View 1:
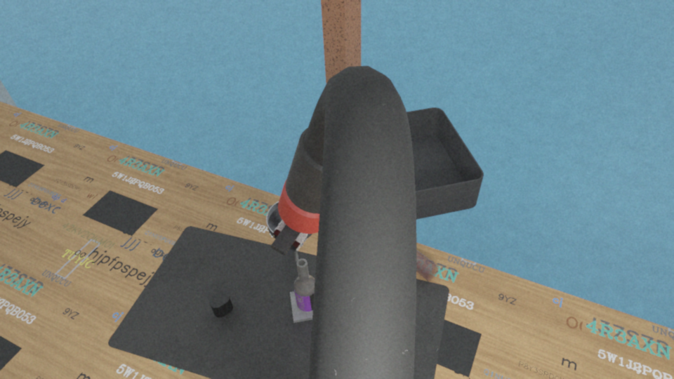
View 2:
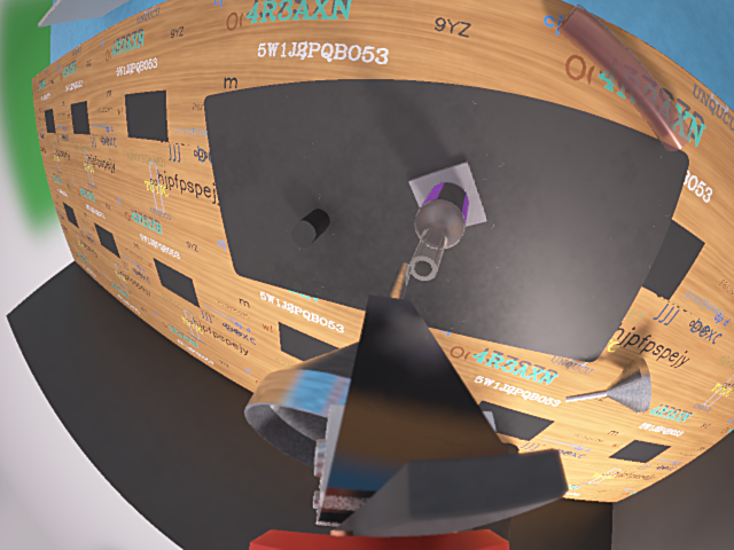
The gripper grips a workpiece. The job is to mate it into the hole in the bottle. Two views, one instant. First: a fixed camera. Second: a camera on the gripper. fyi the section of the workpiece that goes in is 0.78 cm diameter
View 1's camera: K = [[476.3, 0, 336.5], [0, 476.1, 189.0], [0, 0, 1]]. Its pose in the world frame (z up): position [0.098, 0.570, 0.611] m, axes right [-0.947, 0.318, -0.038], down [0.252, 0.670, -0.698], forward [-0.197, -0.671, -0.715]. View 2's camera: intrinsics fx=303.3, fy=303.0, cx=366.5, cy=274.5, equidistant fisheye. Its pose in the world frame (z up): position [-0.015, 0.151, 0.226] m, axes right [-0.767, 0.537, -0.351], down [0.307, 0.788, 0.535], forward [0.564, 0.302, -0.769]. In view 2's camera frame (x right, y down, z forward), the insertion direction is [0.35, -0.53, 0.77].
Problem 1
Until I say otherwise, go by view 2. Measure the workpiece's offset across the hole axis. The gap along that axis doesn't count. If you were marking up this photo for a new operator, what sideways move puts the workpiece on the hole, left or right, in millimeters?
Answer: Right, 8 mm
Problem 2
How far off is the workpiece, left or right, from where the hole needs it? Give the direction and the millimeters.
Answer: 8 mm left
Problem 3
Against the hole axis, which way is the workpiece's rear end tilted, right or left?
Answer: Right
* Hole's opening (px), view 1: (301, 262)
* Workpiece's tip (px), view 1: (295, 259)
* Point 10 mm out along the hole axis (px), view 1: (301, 258)
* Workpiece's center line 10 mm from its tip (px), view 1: (295, 255)
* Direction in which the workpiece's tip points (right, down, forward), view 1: [-0.01, 0.64, 0.77]
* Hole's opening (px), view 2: (423, 268)
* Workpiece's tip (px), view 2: (404, 268)
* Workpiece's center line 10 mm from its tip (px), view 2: (400, 281)
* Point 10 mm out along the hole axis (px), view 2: (418, 280)
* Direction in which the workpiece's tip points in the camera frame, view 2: [0.28, -0.59, 0.75]
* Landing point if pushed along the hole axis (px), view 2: (406, 264)
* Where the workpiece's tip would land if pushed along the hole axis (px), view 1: (296, 261)
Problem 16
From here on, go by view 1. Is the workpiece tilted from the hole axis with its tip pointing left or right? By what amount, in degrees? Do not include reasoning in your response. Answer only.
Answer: 2.0° left
